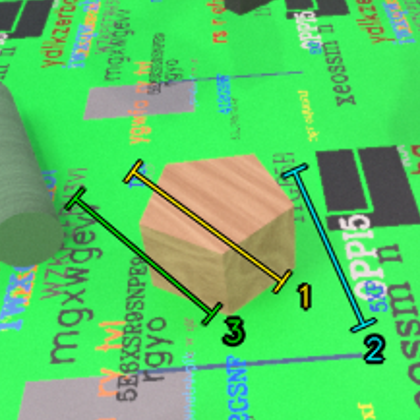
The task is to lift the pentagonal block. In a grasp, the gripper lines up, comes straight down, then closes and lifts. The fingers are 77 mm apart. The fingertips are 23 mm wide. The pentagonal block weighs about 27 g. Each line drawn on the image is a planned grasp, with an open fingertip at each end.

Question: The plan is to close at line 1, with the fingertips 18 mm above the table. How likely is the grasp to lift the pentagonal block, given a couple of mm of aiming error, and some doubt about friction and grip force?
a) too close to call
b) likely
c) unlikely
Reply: b
